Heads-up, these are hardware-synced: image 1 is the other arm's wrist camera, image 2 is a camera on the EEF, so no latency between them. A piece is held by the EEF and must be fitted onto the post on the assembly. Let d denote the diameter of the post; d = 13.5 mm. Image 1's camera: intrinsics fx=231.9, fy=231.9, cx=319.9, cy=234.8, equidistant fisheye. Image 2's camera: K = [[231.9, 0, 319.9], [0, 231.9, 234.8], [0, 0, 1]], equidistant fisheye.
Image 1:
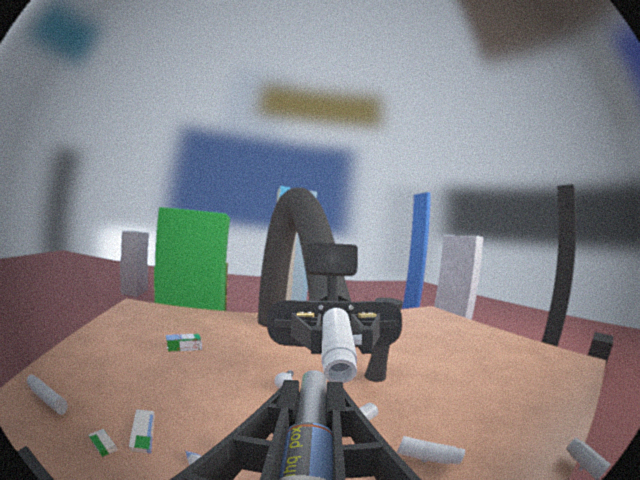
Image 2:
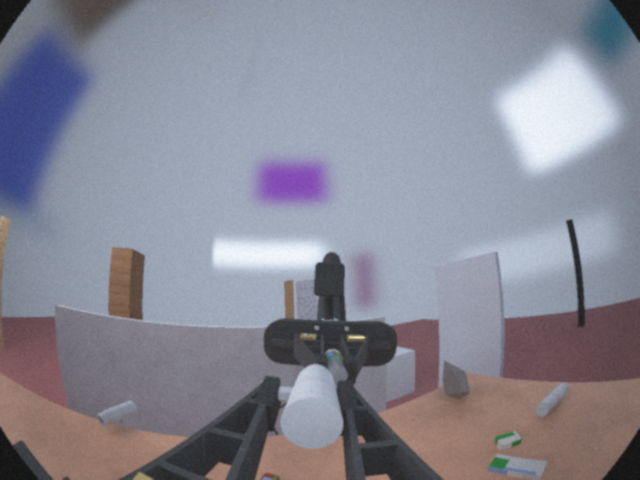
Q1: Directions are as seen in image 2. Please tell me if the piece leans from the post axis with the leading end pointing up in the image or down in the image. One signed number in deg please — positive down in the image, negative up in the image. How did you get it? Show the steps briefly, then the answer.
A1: Leading end at (315, 378)
50 mm back along its center line: (313, 403)
If it were straight, that would be at (313, 403)
The difference has a component of 0.0 px up in the image
At about 1.94 px/mm, that's 0.0 / 1.94 = 0.0 mm
Its back end leans asin(0.0 / 50) = 0° that way
Final answer: 0
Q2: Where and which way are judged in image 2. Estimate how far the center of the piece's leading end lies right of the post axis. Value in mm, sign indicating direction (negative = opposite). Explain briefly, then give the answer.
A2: Leading end at (315, 378), post at (337, 375)
Gap along the axis ≈ 7.3 mm
Pushed straight on, it lands at (316, 375)
Its miss has a component of 21.6 px left
Scale that way ≈ 1.48 px/mm
Offset = 21.6 / 1.48 = 14.6 mm
Final answer: -14.6
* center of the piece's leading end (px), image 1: (340, 372)
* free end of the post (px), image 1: (314, 379)
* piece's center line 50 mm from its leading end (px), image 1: (336, 332)
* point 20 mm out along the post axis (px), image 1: (315, 359)
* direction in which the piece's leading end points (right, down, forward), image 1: [-0.02, 0.08, -1.00]
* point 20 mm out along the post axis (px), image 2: (339, 383)
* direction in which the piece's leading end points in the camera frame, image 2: [0.00, 0.36, 0.93]
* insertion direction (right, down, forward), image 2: [0.00, 0.36, 0.93]
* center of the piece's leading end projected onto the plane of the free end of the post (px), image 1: (341, 380)
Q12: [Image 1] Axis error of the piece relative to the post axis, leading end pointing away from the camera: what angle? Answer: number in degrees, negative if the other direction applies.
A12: 0
